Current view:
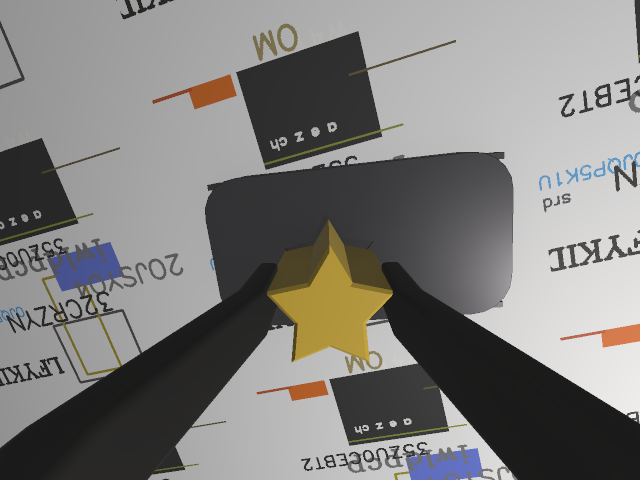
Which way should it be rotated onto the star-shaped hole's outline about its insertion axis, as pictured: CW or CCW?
CCW
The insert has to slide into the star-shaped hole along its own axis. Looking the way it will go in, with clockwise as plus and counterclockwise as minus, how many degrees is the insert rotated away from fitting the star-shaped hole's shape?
+5°
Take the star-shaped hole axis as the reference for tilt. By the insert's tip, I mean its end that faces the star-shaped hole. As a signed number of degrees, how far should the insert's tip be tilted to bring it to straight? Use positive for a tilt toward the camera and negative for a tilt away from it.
+4°
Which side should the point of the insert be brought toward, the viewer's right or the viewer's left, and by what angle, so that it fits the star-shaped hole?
The viewer's right, 4°
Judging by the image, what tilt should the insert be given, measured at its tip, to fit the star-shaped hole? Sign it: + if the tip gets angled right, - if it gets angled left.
4°
